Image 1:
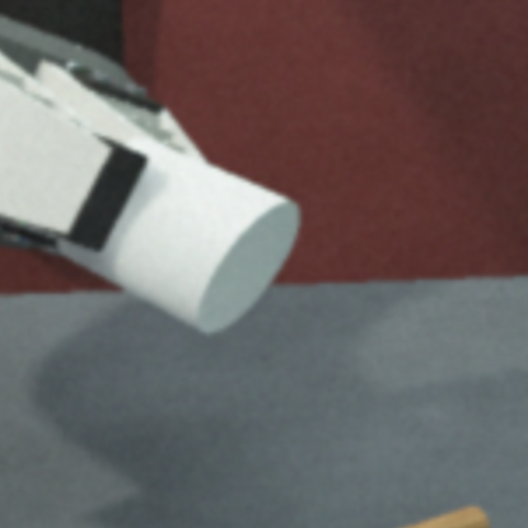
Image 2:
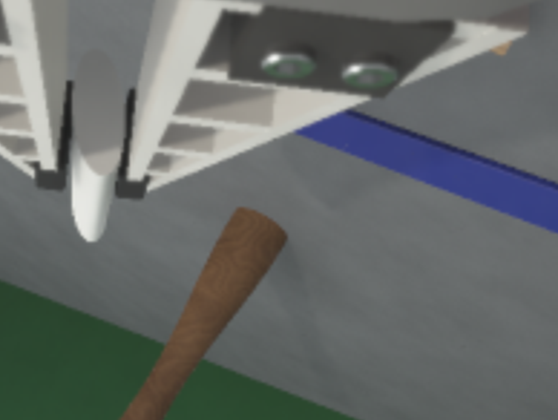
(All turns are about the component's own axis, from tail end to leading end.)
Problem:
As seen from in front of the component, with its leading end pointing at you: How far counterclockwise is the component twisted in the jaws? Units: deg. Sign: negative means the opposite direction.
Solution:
-10

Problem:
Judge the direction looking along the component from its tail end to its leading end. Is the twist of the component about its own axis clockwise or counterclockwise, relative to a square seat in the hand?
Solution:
counterclockwise
